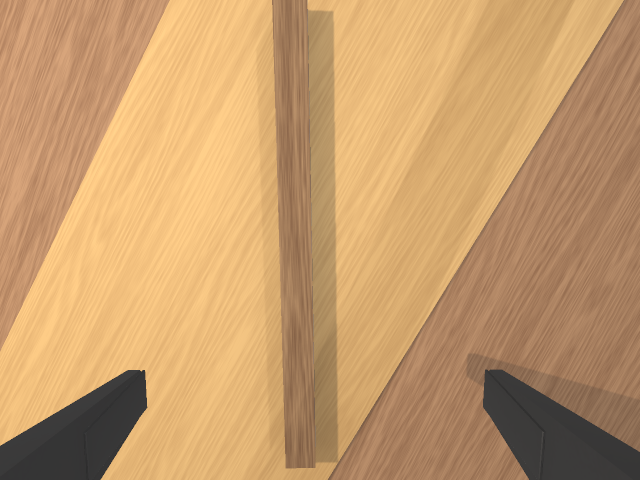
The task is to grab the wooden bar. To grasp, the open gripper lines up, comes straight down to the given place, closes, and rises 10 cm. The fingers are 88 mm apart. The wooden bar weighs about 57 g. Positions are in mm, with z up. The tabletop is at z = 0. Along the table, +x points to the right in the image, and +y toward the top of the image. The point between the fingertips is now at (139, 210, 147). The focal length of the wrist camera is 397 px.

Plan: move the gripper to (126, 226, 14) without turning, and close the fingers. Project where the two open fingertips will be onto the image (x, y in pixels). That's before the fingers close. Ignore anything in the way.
(218, 249) and (367, 250)

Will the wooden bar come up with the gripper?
Yes

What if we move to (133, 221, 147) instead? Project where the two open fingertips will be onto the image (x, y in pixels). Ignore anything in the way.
(119, 350) and (461, 350)

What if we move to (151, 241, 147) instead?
(187, 274) and (537, 275)
